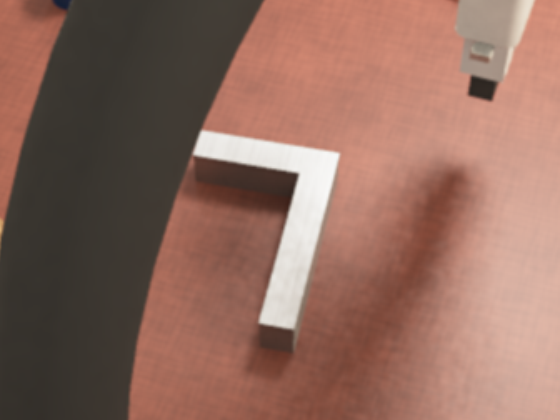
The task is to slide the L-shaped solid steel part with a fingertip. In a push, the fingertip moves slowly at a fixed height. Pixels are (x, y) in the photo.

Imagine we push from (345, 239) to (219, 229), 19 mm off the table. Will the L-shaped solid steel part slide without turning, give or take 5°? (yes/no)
no
